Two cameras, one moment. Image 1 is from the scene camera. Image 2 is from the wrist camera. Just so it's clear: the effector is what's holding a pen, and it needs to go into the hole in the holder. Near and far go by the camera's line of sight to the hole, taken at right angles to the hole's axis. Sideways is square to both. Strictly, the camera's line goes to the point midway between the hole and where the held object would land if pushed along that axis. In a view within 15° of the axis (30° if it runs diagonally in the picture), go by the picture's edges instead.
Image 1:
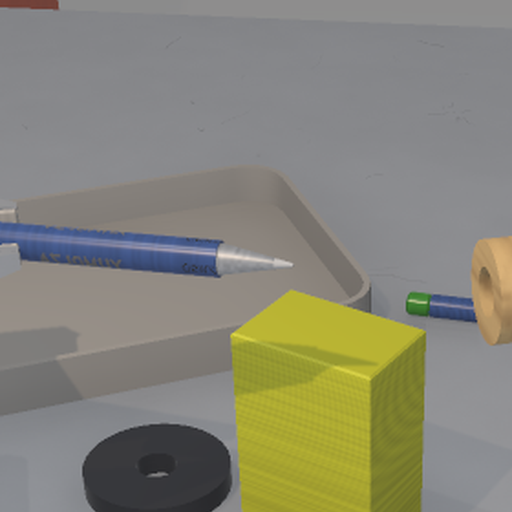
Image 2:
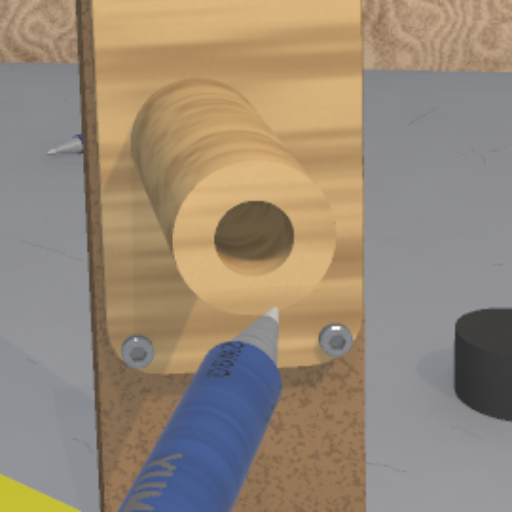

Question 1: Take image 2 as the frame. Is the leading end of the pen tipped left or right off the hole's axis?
right
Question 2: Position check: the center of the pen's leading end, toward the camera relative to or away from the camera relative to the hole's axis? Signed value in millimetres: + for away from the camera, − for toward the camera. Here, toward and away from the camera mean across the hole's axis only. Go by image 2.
-10.6
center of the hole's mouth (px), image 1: (486, 292)
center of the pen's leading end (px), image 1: (293, 265)
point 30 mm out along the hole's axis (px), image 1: (356, 307)
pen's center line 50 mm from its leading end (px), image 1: (78, 246)
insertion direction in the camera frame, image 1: [0.97, -0.14, 0.19]
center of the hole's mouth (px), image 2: (254, 238)
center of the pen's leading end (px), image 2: (275, 310)
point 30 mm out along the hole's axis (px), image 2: (307, 327)
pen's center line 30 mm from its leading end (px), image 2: (207, 447)
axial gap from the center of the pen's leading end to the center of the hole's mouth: 42.6 mm
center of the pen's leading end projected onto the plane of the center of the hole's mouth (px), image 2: (205, 186)
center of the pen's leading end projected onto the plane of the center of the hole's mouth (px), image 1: (479, 245)
